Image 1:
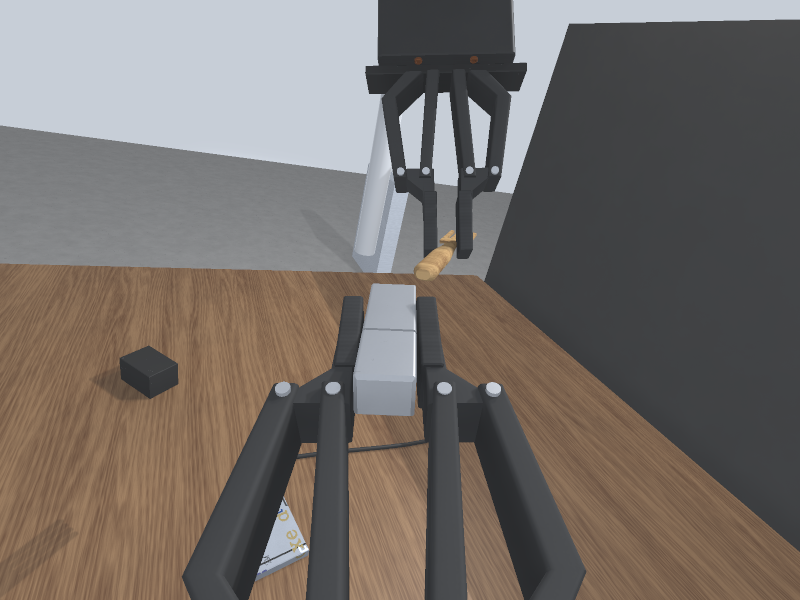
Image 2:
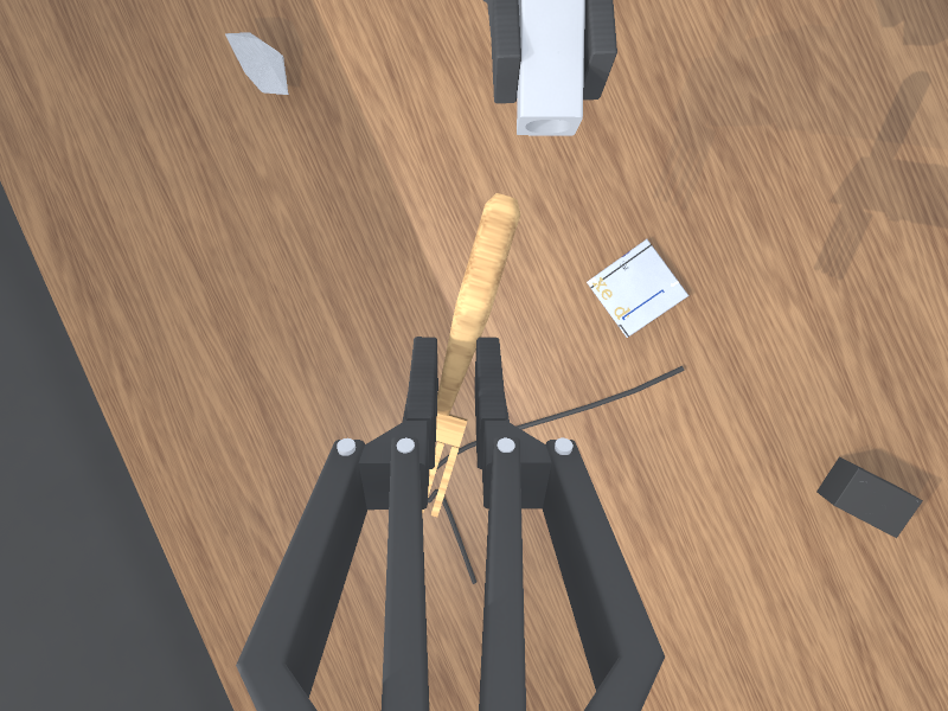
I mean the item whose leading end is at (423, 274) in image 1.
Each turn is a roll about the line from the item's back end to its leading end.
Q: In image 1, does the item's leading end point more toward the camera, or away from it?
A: Toward
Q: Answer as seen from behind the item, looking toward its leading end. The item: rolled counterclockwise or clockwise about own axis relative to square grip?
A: Counterclockwise
